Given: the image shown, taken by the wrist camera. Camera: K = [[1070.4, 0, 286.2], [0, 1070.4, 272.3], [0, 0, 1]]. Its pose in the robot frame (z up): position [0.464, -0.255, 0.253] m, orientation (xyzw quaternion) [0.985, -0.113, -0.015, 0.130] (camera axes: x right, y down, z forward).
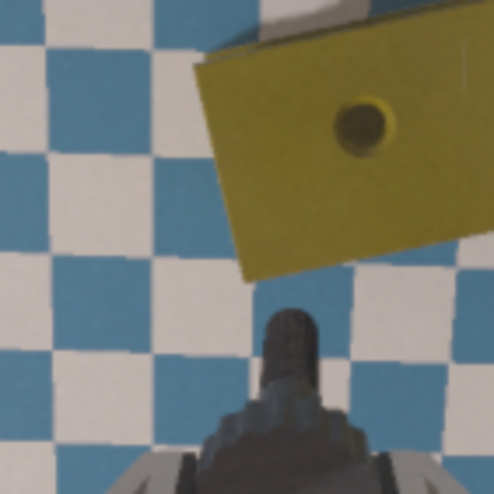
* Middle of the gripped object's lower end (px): [291, 332]
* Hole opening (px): [364, 127]
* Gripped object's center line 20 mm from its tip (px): [289, 386]
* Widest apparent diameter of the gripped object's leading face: 53 px
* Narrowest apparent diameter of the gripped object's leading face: 50 px
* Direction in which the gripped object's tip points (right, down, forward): [0.01, -0.29, 0.96]

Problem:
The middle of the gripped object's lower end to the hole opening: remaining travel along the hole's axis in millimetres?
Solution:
Can't tell exactly from nearly end-on: probably 57 to 79 mm. A side view would settle it.
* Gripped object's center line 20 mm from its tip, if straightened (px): [292, 382]

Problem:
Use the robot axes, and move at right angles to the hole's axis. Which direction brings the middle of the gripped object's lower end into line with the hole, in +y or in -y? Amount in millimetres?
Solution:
16.8 mm +y

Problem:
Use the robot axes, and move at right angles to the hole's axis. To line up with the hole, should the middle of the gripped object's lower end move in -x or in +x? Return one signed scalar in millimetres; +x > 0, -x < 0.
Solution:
19.2

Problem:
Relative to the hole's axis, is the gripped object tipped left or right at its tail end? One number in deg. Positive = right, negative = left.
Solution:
-1

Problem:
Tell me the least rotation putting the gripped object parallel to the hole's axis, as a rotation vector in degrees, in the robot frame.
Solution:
[-1, 1, 0]

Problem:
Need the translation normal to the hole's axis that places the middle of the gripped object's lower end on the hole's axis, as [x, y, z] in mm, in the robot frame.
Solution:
[19.2, 16.8, 0.0]

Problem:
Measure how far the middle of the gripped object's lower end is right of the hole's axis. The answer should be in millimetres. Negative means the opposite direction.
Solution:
-14.9

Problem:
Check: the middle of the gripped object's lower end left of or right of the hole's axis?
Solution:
Left

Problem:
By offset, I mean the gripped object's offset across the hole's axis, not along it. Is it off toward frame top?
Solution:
No

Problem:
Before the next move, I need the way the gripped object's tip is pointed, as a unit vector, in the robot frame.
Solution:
[0.02, 0.02, -1.00]

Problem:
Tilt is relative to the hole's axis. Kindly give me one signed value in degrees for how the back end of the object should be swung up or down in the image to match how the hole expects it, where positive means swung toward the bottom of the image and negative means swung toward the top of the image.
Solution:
-2°
